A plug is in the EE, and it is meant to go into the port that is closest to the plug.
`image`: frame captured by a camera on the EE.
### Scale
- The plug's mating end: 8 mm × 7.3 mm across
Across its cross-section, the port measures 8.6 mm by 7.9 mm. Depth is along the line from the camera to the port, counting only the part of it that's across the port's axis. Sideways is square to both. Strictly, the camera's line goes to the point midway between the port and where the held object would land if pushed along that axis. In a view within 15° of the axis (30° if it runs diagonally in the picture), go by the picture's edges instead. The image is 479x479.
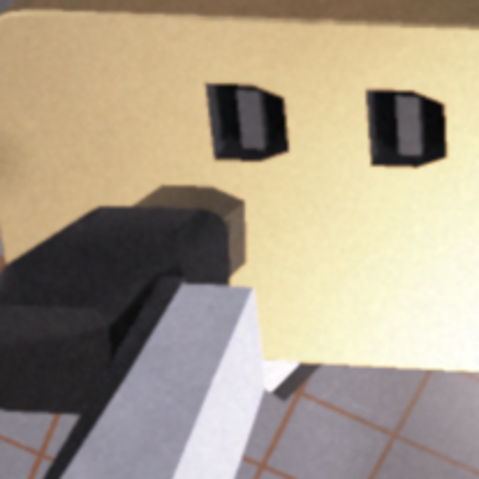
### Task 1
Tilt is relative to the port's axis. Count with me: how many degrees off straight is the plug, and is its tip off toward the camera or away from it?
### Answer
13 degrees, away from the camera.
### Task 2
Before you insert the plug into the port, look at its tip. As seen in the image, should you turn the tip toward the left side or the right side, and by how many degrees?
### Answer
The left side, 7 degrees
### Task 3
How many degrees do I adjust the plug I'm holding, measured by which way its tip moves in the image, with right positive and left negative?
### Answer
-7°
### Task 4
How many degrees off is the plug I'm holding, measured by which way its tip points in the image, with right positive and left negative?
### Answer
7°
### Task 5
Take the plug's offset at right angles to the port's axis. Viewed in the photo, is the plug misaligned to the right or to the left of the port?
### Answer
Right
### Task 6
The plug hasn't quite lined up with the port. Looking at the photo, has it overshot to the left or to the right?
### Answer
It has overshot to the right.
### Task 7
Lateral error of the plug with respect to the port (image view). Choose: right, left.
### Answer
Right
